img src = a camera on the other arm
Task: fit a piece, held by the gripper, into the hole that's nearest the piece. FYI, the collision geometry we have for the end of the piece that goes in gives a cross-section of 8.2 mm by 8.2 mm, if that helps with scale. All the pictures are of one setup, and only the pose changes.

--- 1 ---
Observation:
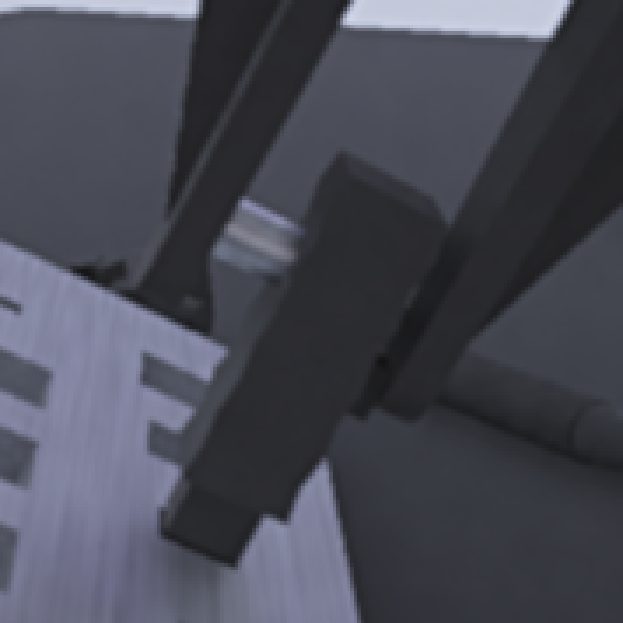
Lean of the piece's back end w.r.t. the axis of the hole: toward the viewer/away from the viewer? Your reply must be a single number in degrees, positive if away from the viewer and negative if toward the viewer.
0

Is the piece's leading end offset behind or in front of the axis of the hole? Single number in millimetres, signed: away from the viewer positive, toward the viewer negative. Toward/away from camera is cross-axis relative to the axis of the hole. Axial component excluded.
0.0

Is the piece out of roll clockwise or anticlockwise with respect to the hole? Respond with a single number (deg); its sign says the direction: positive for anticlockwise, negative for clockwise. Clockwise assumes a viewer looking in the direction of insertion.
0

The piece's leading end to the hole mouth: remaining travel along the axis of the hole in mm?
0.4 mm

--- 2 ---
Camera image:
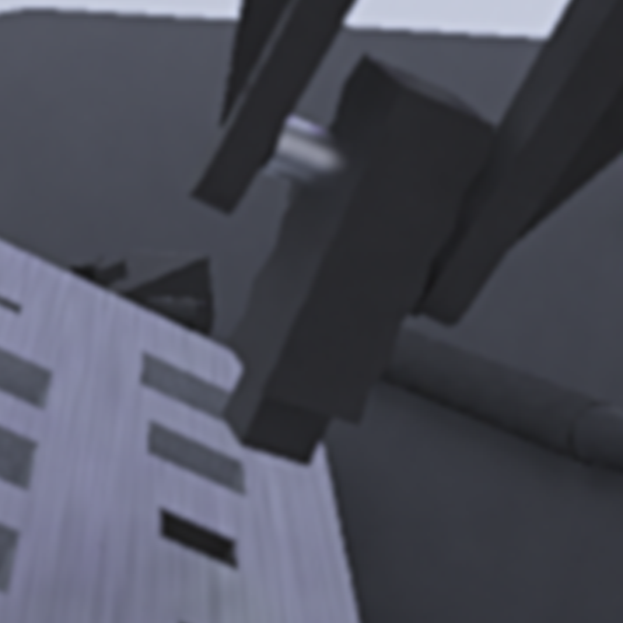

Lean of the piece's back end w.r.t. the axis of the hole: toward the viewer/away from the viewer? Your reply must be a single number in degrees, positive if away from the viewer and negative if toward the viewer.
-1

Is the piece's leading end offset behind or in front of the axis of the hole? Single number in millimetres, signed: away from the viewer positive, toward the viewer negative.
7.9

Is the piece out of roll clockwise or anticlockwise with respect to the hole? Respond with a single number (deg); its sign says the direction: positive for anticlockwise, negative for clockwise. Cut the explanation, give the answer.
13

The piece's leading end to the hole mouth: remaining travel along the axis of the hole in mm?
10.2 mm

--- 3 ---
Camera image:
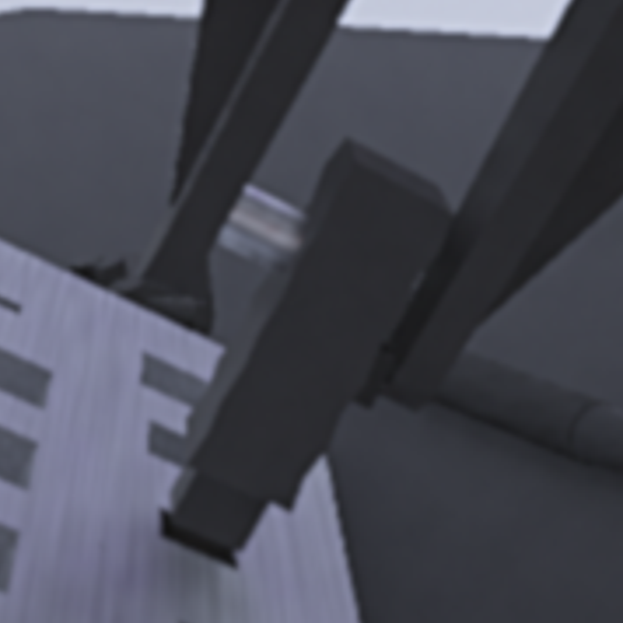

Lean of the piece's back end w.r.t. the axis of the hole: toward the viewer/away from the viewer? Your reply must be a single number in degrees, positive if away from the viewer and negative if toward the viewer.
0

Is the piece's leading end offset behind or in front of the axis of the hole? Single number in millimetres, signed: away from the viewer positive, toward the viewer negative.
0.0

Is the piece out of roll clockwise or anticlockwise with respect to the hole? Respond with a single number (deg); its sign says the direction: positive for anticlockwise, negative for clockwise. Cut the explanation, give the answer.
0

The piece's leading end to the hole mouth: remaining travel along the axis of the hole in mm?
1.8 mm

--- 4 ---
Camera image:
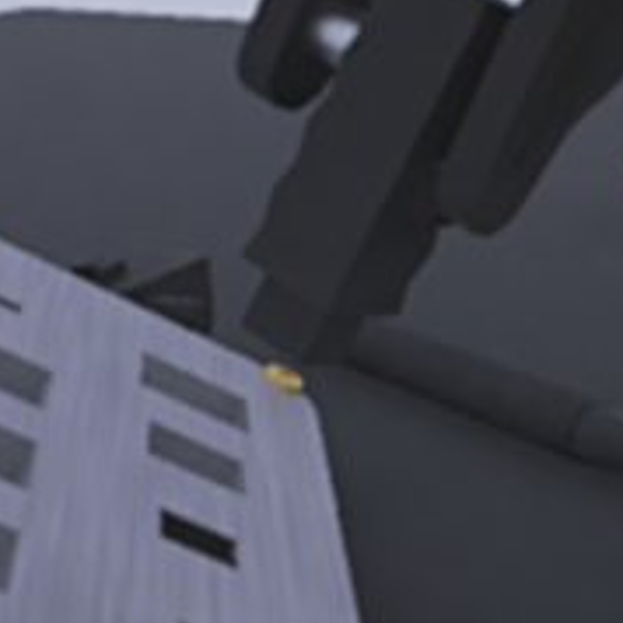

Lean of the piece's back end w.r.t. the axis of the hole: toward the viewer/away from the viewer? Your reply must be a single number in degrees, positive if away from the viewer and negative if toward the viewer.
-2

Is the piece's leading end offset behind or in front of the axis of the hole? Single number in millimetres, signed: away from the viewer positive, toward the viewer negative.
4.0

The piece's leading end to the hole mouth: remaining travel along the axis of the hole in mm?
21.8 mm

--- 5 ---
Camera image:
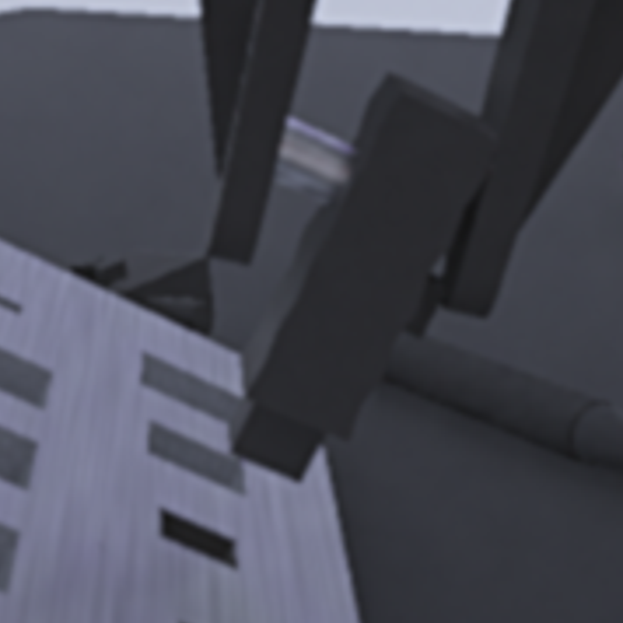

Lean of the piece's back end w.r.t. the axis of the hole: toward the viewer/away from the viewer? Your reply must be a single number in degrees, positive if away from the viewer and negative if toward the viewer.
0

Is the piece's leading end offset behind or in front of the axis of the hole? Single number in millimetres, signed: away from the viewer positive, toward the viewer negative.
4.4

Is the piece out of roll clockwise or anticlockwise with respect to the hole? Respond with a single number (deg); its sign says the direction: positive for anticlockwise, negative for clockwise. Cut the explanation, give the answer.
0

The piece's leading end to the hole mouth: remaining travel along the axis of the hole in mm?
9.7 mm

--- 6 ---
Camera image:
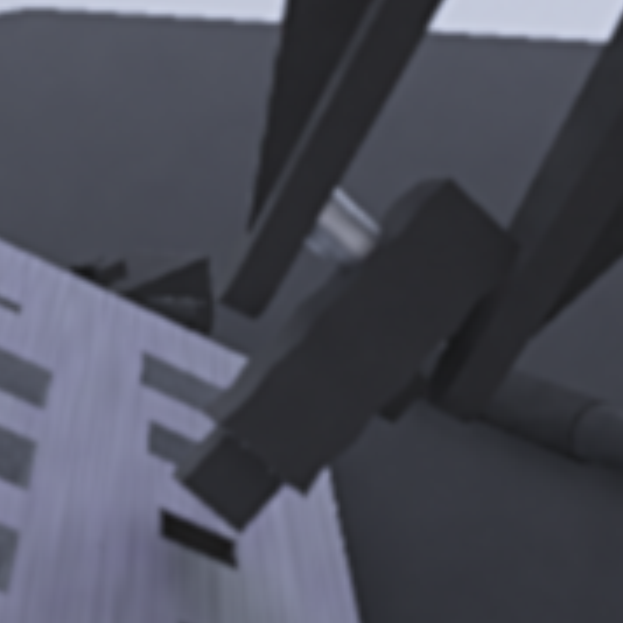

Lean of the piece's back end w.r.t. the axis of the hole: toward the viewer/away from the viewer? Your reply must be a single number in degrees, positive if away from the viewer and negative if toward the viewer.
17

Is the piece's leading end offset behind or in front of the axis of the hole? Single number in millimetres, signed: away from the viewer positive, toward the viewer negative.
1.0

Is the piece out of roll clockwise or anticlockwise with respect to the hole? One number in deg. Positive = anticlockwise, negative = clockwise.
-2

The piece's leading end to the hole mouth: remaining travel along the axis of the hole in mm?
3.2 mm

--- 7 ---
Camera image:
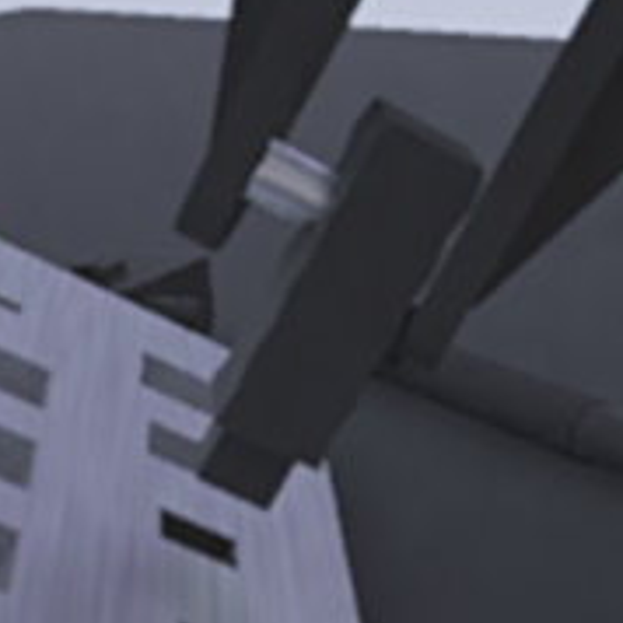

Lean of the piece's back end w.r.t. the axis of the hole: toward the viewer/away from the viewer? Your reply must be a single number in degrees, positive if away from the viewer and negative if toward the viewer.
0

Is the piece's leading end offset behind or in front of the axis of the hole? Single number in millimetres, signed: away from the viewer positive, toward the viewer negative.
0.0

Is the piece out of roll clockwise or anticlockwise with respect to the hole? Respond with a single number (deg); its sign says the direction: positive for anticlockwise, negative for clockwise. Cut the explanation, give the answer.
0

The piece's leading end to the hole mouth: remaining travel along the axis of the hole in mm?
6.9 mm

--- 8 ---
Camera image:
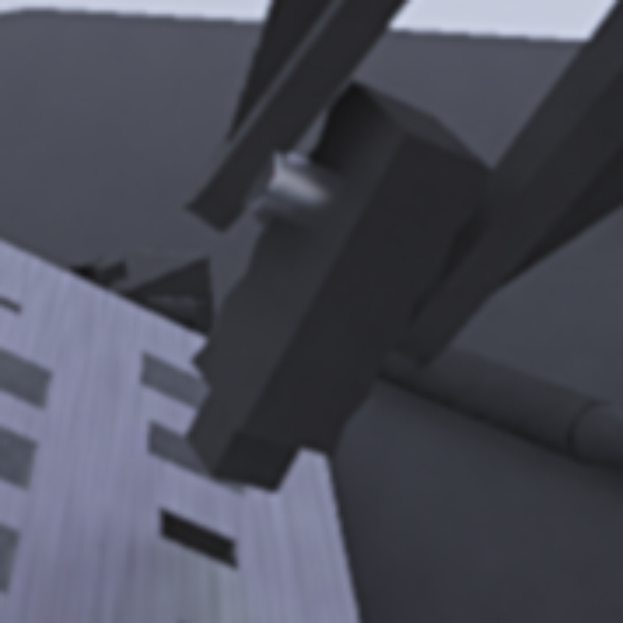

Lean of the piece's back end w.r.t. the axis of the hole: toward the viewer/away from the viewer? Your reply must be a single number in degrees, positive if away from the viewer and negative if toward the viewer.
-3

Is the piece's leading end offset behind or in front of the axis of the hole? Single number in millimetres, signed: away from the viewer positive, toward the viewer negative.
3.9

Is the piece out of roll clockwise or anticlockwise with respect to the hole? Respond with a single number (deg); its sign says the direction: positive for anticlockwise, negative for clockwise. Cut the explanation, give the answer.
22

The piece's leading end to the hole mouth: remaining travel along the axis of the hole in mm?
7.3 mm
